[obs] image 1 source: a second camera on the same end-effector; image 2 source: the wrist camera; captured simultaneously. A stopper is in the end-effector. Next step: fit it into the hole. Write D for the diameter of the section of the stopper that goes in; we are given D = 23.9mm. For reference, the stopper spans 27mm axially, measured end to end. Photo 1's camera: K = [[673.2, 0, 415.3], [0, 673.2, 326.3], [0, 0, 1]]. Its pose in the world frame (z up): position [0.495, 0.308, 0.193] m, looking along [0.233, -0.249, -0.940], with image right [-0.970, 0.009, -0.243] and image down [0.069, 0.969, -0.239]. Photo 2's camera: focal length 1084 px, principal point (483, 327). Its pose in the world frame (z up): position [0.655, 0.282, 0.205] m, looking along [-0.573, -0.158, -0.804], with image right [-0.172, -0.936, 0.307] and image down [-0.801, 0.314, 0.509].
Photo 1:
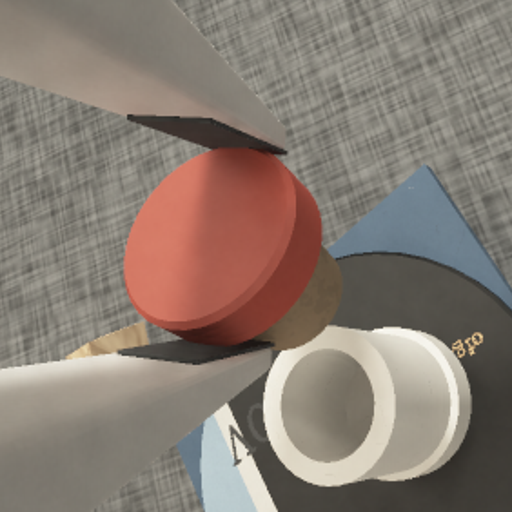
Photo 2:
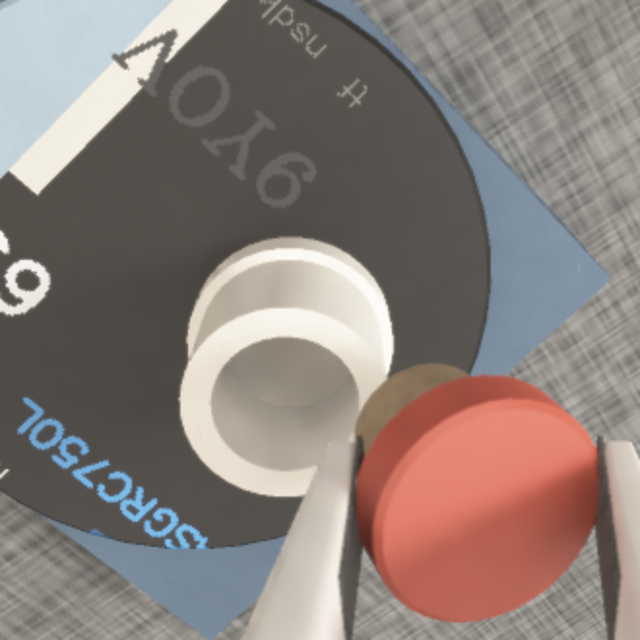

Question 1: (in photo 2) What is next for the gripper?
Tilt the stopper's back end 16 degrees left, pivoting on its leading end. Move the stopper 21.3 mm left and 1.3 mm away from the camera. Then slide it straight in.
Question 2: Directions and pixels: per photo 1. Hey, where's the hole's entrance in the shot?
(325, 405)
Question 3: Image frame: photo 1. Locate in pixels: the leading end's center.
(291, 296)
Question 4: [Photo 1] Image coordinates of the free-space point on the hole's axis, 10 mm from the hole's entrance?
(296, 405)
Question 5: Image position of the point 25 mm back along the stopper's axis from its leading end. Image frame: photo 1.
(210, 236)
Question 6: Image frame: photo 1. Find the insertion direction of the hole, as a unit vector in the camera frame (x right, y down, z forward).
[0.46, 0.09, 0.88]
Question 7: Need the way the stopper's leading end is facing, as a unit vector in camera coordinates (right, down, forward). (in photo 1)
[0.37, 0.36, 0.86]
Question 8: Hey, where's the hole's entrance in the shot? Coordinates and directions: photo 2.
(286, 405)
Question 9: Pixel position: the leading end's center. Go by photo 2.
(422, 430)
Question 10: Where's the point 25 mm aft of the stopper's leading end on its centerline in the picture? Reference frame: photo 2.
(489, 510)
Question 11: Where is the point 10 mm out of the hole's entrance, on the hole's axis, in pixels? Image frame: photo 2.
(283, 431)
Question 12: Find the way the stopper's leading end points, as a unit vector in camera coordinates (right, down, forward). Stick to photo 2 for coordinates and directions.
[-0.40, -0.35, 0.85]
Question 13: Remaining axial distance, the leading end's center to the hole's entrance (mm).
15.1 mm
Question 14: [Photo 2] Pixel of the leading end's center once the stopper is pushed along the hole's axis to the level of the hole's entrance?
(415, 391)
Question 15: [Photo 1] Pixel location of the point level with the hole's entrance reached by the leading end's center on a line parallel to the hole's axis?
(335, 305)
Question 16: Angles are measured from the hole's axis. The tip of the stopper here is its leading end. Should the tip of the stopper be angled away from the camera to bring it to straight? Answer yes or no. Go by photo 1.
no
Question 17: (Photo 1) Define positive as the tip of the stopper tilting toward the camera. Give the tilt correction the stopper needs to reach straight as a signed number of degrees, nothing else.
3
